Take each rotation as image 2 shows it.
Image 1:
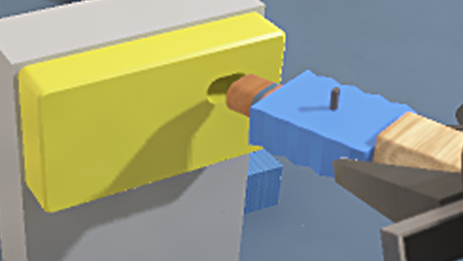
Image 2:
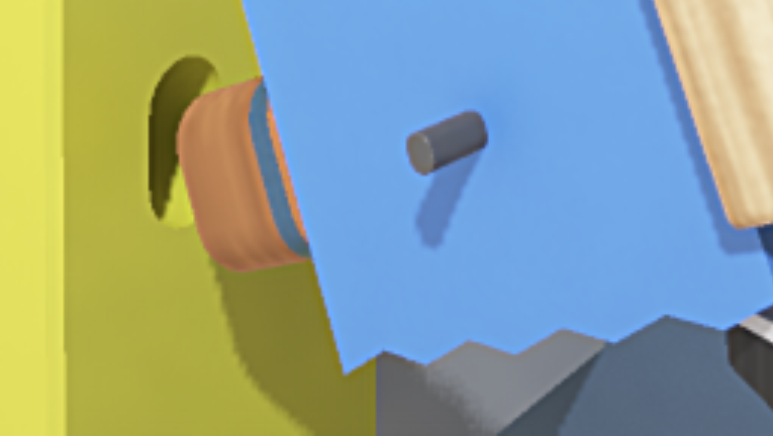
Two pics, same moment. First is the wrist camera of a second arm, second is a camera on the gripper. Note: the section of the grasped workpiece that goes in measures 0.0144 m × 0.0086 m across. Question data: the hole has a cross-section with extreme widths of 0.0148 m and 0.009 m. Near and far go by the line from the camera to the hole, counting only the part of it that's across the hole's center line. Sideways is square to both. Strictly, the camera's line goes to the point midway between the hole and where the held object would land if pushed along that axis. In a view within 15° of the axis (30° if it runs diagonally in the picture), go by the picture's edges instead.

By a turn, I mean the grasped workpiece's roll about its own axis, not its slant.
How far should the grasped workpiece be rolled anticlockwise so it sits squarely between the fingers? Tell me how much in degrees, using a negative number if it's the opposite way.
0

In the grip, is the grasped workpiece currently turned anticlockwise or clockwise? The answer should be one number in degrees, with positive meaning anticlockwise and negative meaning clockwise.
0
